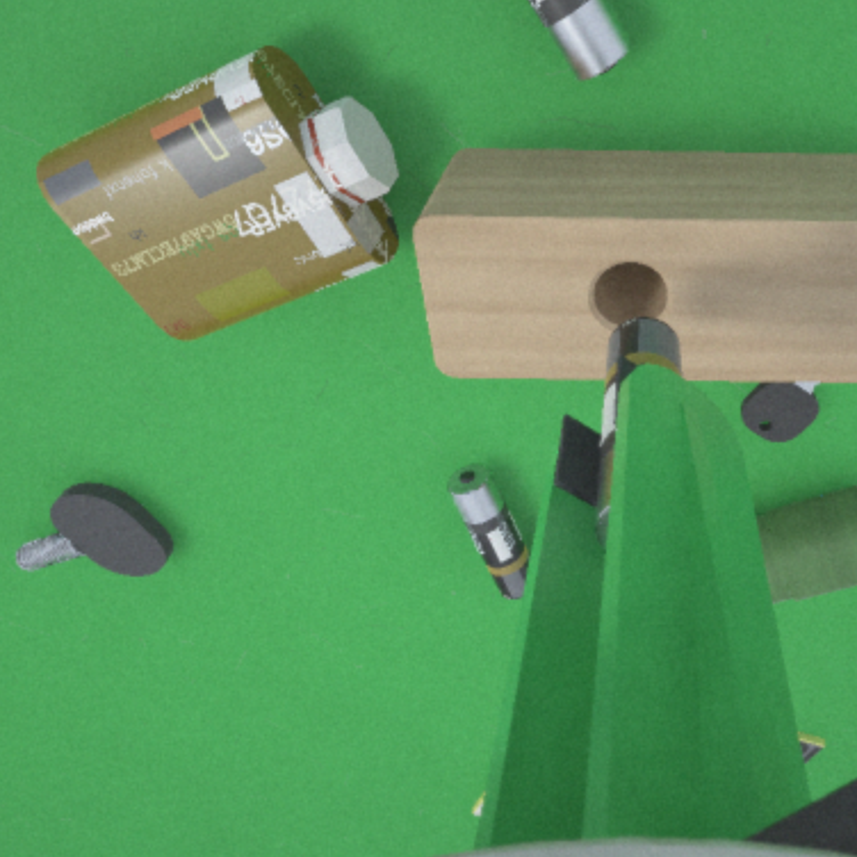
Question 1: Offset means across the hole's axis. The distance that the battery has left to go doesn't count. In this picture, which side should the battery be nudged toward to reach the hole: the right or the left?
It should be nudged toward the left.
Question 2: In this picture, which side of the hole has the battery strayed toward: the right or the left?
It has strayed toward the right.
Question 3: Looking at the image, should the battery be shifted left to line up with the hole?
Yes
